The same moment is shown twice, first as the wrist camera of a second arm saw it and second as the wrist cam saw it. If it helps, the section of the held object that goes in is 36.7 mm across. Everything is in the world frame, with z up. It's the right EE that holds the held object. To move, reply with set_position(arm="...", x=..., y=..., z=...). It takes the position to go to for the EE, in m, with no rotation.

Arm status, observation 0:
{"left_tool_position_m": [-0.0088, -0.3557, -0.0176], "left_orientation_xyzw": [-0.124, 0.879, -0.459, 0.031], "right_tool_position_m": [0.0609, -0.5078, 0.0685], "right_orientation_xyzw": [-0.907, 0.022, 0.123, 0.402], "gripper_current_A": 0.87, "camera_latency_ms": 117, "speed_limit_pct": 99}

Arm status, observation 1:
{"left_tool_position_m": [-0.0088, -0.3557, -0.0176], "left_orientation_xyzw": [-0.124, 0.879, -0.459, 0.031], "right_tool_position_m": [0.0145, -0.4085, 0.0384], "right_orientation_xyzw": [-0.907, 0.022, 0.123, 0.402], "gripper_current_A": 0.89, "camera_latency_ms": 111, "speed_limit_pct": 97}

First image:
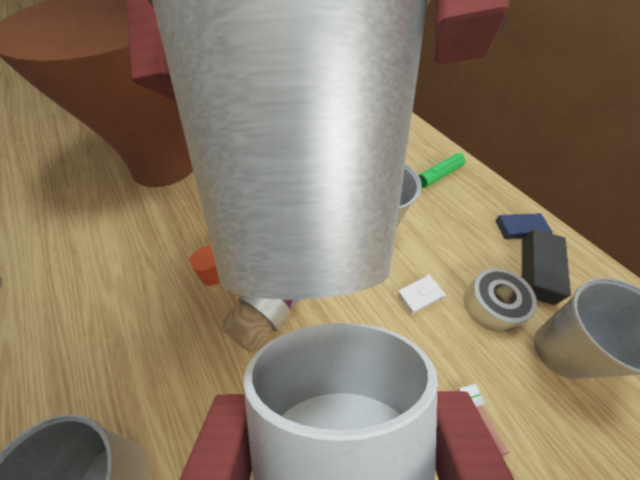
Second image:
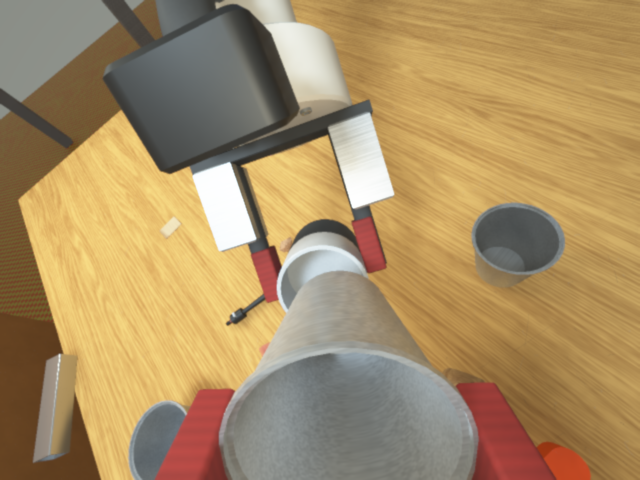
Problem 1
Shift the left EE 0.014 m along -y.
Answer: set_position(arm="left", x=-0.0088, y=-0.3697, z=-0.0176)
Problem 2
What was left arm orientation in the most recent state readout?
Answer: [-0.124, 0.879, -0.459, 0.031]
